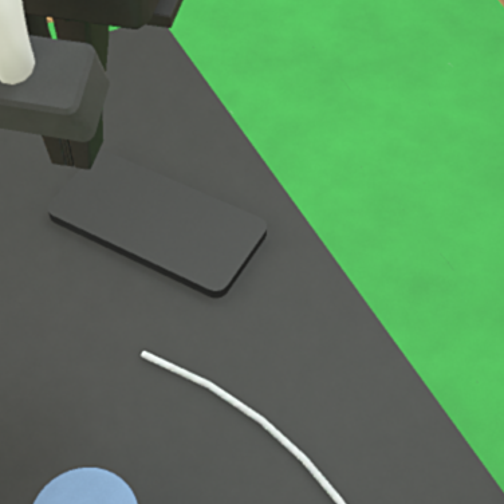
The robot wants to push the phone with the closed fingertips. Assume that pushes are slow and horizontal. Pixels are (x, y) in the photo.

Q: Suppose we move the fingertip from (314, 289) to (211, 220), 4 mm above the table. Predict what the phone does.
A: It slides, and turns counterclockwise by about 15° (seen from above).
